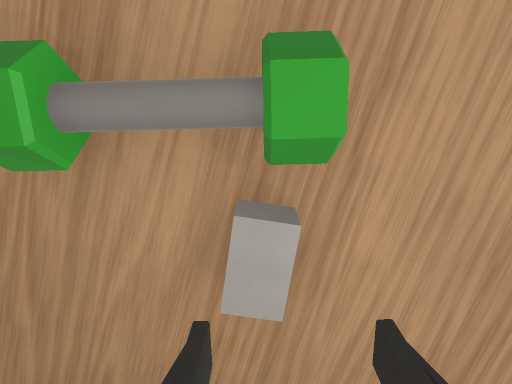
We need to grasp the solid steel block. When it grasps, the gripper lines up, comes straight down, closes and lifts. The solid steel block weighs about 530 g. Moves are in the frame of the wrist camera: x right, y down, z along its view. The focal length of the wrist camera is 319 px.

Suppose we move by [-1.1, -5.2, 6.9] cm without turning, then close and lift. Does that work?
No

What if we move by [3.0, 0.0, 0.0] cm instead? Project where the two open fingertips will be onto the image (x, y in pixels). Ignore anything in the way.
[296, 343] and [459, 342]

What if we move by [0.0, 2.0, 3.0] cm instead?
[220, 356] and [348, 355]

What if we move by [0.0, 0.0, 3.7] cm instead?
[222, 305] and [344, 304]

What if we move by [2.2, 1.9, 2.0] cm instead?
[272, 367] and [409, 366]

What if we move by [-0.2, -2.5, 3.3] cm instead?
[218, 253] and [343, 252]

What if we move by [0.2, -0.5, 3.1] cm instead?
[224, 298] and [352, 297]

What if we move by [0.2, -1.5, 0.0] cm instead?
[217, 299] and [380, 297]

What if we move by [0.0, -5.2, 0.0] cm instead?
[211, 194] and [373, 192]
